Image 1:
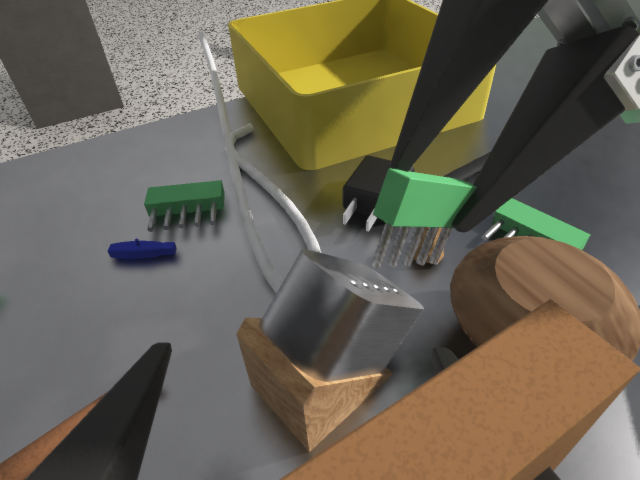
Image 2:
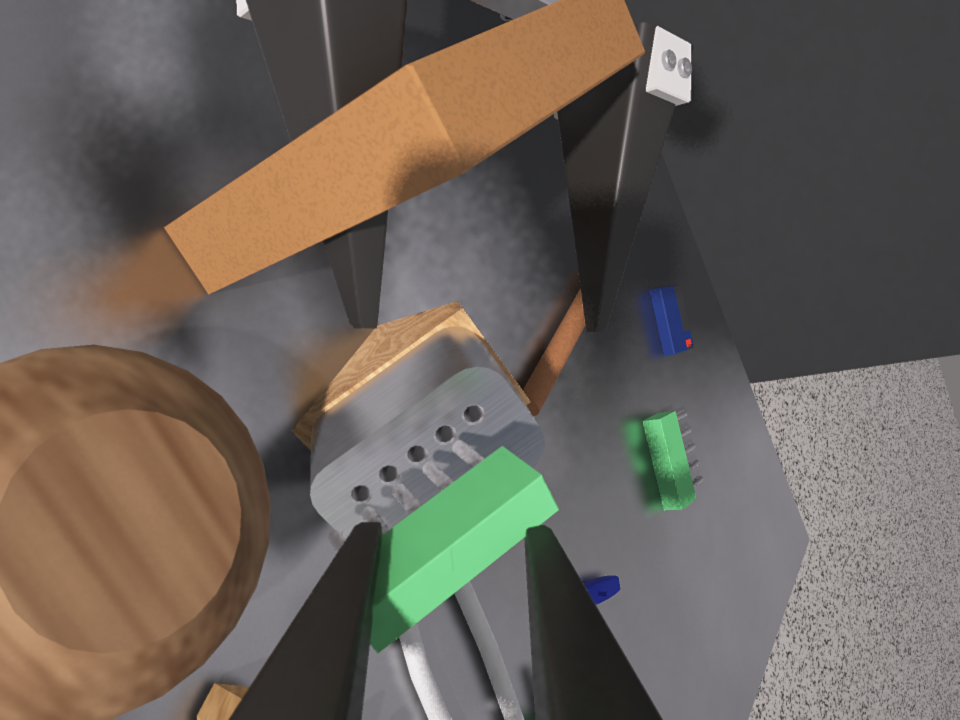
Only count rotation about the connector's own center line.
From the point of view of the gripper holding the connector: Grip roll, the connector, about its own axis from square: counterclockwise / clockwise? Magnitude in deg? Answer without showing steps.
counterclockwise, 29°
